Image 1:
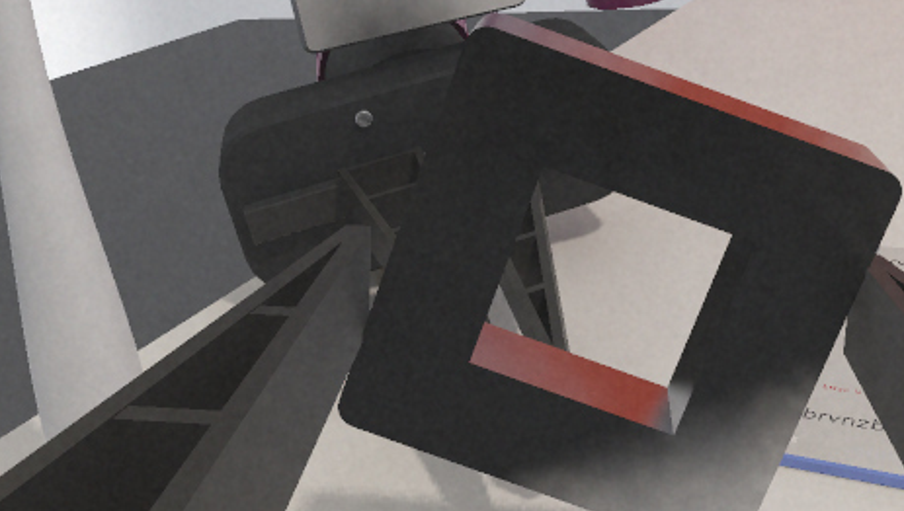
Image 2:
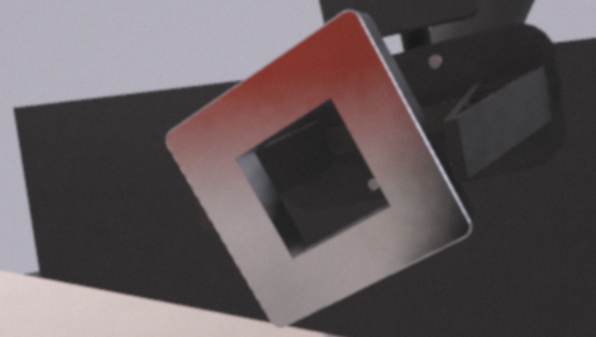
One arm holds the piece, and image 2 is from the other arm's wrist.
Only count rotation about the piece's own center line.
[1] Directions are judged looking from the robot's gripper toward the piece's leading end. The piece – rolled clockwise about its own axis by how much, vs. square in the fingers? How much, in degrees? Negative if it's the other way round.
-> 17

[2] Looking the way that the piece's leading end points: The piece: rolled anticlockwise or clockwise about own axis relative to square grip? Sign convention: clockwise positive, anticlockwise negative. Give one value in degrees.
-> 17
